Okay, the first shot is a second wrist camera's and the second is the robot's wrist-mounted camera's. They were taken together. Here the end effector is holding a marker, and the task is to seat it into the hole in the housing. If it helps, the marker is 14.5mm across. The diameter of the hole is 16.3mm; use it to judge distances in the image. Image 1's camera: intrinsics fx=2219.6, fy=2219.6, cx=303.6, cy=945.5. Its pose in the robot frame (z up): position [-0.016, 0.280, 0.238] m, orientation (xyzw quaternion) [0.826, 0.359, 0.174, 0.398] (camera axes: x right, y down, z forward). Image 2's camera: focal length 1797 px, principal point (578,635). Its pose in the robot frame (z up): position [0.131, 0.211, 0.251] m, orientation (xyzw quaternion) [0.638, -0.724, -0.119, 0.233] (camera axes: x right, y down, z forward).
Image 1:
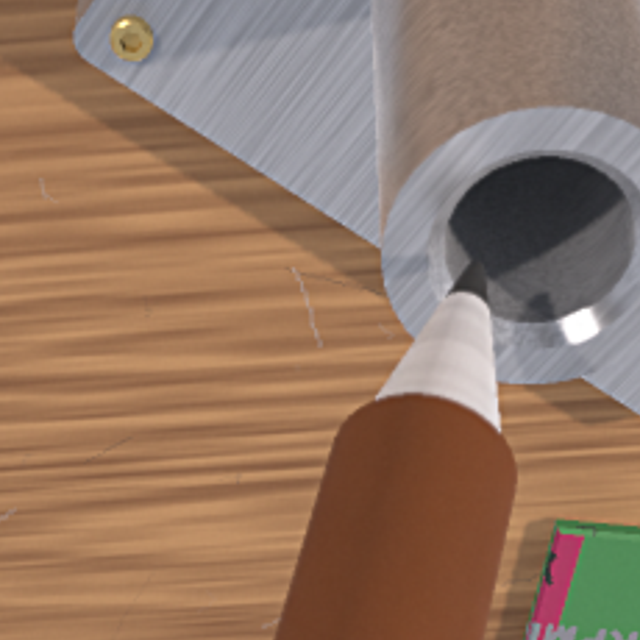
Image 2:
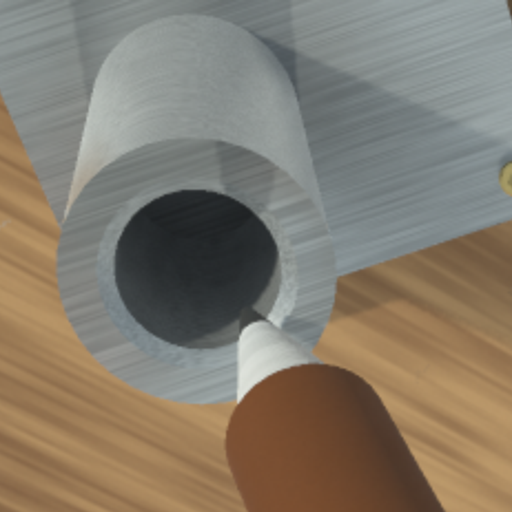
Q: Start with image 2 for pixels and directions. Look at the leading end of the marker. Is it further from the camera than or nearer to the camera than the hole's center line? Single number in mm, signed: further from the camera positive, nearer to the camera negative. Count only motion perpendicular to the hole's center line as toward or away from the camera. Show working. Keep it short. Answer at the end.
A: Image 2: leading end at (247,313), hole at (198,275)
Image 1: leading end at (476,267), hole at (541,253)
Let g be the gap along the axis, d the offset away from image 2's camera, and s the offset to the right in image 2
s ≈ 4.5 mm
In image 2 it looks 3.5 mm out along the axis: 0.29 g + 0.96 d - 0.04 s = 3.5
In image 1 it looks 0.3 mm out along the axis: 0.57 g - 0.74 d + 0.36 s = 0.3
Solving: g = 1.9 mm, d = 3.3 mm
=> +3.3
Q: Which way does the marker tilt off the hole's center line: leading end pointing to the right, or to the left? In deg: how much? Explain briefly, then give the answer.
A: Leading end at (247,313)
30 mm back along its center line: (317,458)
If it were straight, that would be at (257,425)
The difference has a component of 59.3 px to the right
At about 11.93 px/mm, that's 59.3 / 11.93 = 5.0 mm
Its rear end leans asin(5.0 / 30) = 10° that way, so its leading end points to the left
=> 10° left
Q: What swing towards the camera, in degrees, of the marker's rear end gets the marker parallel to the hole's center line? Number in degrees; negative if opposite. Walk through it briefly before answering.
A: Leading end at (247,313)
30 mm back along its center line: (317,458)
If it were straight, that would be at (257,425)
The difference has a component of 37.1 px further from the camera
At about 10.95 px/mm, that's 37.1 / 10.95 = 3.4 mm
Its rear end leans asin(3.4 / 30) = 7° that way, so its leading end points nearer to the camera
=> +7
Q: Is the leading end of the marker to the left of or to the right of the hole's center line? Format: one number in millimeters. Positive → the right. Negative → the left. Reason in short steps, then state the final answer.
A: Leading end at (247,313), hole at (198,275)
Gap along the axis ≈ 2.0 mm
Pushed straight in, it lands at (246,307)
Its miss has a component of 46.5 px to the right
Scale that way ≈ 10.32 px/mm
Offset = 46.5 / 10.32 = 4.5 mm
=> +4.5
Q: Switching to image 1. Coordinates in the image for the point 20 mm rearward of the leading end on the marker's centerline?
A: (437,417)
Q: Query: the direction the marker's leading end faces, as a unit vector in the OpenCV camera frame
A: [0.20, -0.77, 0.61]
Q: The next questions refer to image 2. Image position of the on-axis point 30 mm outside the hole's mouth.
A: (200,381)
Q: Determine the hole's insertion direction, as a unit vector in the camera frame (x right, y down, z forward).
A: [-0.19, -0.47, 0.86]
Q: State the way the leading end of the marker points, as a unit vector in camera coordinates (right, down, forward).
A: [-0.34, -0.55, 0.76]
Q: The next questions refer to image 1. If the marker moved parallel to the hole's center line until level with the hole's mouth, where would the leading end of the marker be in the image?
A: (474,253)
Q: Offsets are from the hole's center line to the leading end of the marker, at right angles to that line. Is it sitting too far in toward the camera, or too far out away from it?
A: Too far in toward the camera
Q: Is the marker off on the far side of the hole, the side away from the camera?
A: No
